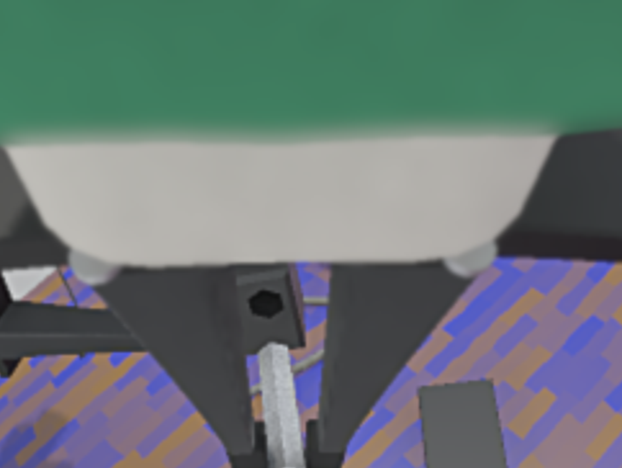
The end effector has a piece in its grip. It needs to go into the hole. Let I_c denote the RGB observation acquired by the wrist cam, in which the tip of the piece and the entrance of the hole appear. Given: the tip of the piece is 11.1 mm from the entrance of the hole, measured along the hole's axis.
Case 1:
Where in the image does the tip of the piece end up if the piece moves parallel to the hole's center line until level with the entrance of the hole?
[274, 331]

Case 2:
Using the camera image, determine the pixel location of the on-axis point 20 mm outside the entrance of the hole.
[265, 348]

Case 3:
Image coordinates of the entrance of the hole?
[265, 304]

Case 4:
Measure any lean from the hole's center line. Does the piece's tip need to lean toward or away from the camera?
It needs to lean toward the camera.

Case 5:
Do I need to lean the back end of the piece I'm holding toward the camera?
No.

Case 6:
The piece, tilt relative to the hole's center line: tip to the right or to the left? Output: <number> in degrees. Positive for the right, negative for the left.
-3.8

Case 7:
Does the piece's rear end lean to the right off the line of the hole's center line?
Yes

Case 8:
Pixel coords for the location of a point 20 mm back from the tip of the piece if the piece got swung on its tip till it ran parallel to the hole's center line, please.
[274, 403]

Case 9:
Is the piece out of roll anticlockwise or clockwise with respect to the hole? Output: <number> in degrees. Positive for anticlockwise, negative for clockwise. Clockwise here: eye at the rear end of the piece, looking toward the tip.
0.3

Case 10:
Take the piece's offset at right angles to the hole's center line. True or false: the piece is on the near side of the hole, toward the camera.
False

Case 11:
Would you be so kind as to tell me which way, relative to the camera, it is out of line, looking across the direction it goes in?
Away from the camera

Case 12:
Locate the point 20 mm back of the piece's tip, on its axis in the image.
[279, 397]

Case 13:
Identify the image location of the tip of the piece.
[274, 355]

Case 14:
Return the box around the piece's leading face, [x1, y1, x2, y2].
[258, 342, 289, 368]
